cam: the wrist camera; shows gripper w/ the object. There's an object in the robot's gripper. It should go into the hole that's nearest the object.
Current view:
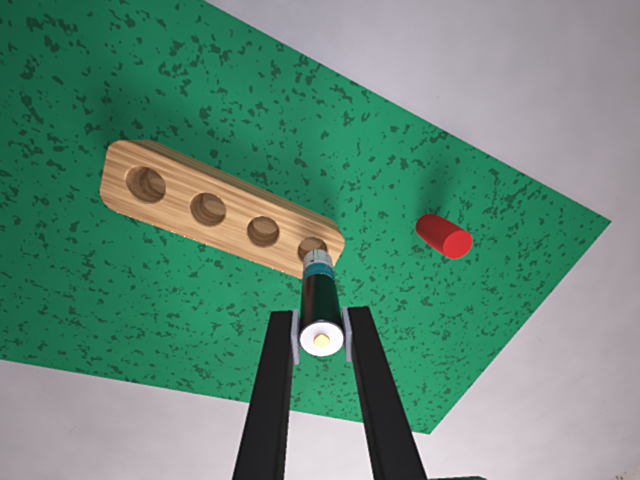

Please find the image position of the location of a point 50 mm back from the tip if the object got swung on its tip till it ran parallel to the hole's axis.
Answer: (328, 314)

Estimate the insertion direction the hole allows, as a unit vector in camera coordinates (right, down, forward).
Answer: [-0.10, -0.38, 0.92]

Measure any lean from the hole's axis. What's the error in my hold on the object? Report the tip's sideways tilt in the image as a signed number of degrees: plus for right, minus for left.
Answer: 4°

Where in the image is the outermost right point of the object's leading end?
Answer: (332, 260)

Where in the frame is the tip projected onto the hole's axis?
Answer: (314, 259)

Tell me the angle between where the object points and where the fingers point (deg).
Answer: 0 degrees

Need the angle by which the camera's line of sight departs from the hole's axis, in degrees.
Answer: 25 degrees

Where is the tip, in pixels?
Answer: (317, 262)

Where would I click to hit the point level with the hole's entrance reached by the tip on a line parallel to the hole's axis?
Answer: (316, 254)

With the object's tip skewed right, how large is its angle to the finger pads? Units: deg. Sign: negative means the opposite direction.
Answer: 0

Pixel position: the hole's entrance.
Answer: (312, 251)

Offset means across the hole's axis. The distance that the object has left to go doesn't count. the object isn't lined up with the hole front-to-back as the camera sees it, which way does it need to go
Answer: forward, toward the camera

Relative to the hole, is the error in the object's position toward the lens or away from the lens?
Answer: Away from the lens

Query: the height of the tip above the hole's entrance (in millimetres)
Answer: 11.5 mm

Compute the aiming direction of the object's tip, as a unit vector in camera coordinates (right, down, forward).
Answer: [-0.03, -0.38, 0.92]

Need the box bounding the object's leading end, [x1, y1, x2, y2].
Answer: [303, 249, 332, 274]

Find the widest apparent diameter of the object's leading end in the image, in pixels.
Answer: 29 px

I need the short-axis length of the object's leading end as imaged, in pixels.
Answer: 26 px

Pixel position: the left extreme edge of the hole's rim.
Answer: (297, 254)

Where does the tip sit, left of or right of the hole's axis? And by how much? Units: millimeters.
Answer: right, 2.0 mm

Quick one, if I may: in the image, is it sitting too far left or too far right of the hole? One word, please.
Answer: right

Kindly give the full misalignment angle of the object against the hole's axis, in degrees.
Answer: 4 degrees
